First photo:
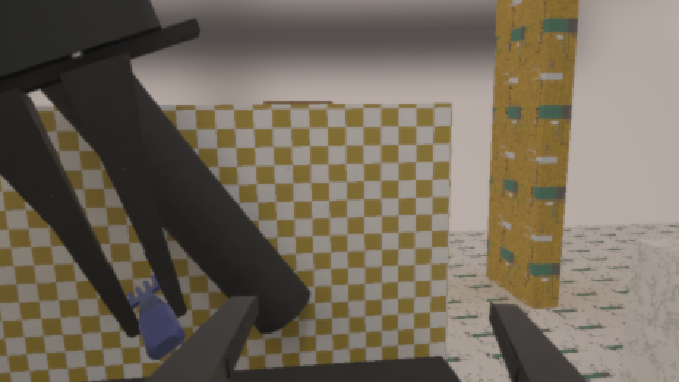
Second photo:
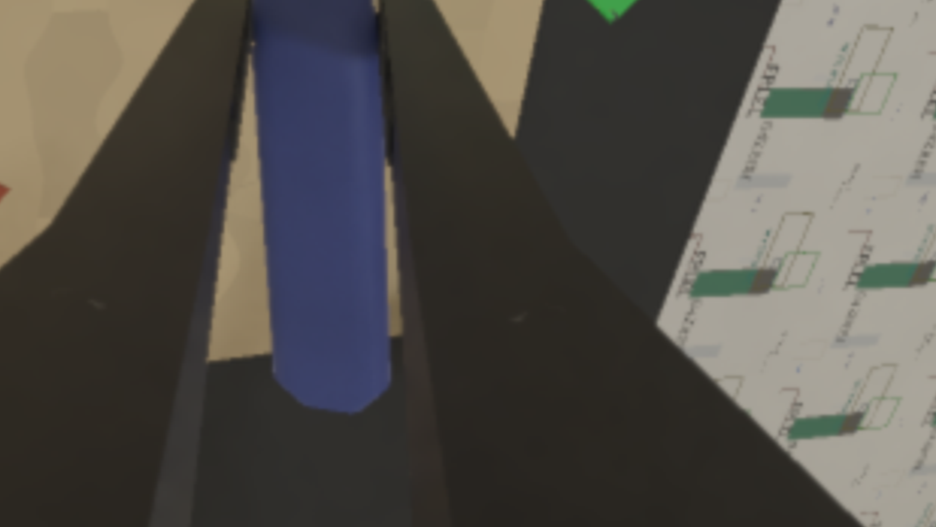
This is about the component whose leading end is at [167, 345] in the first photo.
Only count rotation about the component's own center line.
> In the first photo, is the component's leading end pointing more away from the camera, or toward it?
Toward

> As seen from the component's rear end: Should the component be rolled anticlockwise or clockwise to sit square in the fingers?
Anticlockwise

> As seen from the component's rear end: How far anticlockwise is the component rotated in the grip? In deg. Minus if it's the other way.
-14.1
